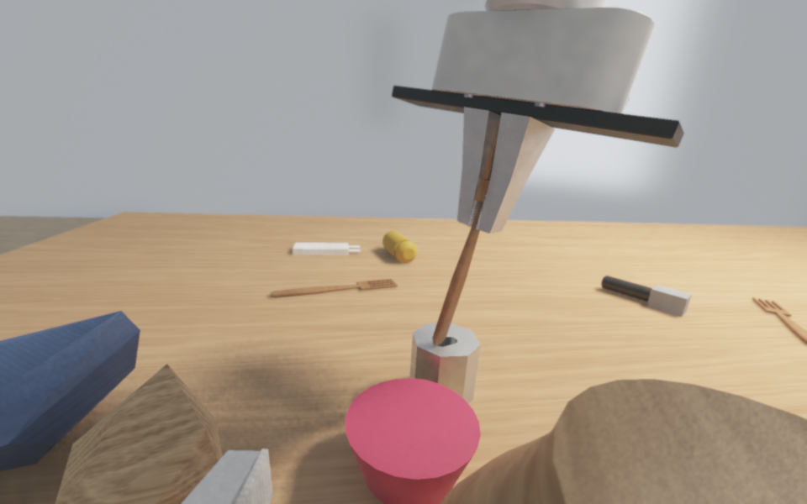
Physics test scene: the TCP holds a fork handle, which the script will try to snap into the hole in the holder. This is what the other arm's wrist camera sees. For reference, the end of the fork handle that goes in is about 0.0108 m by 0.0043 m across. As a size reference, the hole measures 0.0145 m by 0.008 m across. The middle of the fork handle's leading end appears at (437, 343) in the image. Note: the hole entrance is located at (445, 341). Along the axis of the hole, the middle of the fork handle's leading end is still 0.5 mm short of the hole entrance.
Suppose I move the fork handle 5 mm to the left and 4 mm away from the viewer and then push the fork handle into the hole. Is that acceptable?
No. That move goes the wrong way. Swing the fork handle's top 11 degrees to the left, pivoting on its lower end. Turn it 18 degrees clockwise, as seen from its top. Shift the fork handle 5 mm to the right and 4 mm away from the viewer. Then slide it straight in.
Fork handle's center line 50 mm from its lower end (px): (464, 262)
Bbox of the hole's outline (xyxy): [434, 336, 457, 346]
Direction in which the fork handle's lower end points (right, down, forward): [-0.24, 0.91, 0.34]
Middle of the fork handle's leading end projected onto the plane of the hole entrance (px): (437, 343)
